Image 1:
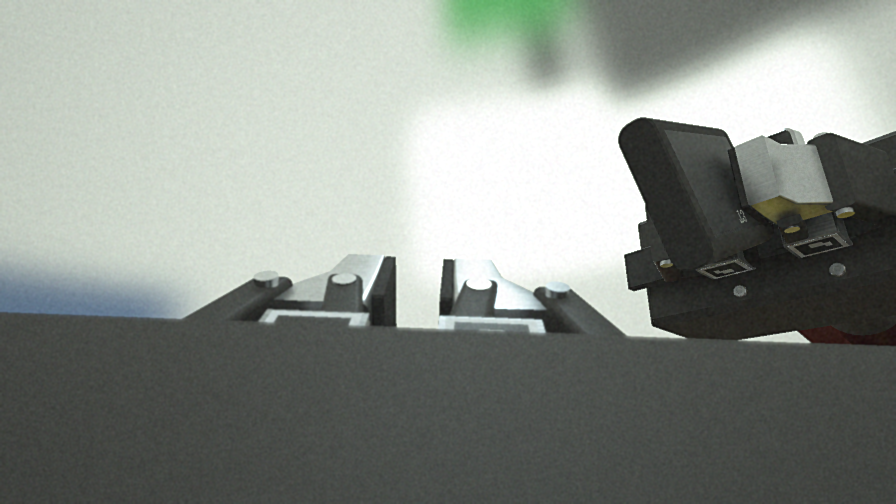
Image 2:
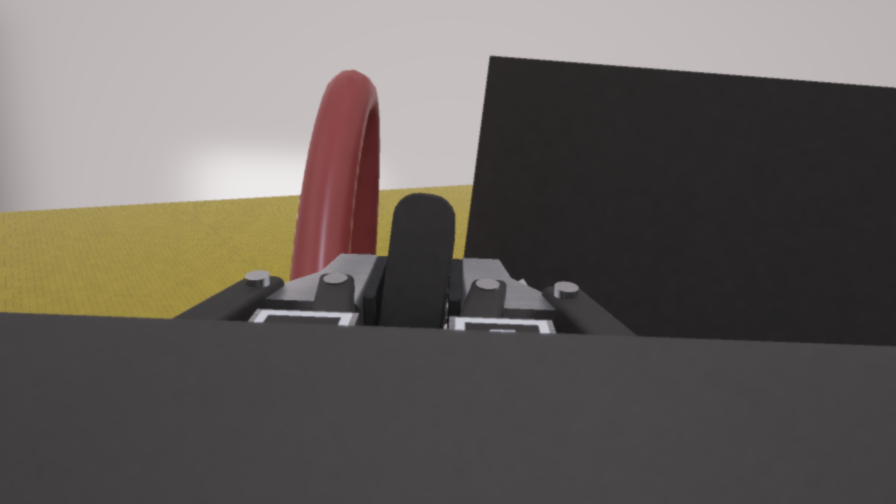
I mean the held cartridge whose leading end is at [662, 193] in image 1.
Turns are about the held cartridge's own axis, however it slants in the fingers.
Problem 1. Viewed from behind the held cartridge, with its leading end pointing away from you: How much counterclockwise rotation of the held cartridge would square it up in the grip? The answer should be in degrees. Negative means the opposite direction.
5.0
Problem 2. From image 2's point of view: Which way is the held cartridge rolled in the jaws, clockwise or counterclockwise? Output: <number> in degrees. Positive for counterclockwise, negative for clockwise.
-5.0
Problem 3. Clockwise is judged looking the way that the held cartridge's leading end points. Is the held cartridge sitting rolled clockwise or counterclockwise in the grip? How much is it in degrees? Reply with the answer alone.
Clockwise, 5.0°
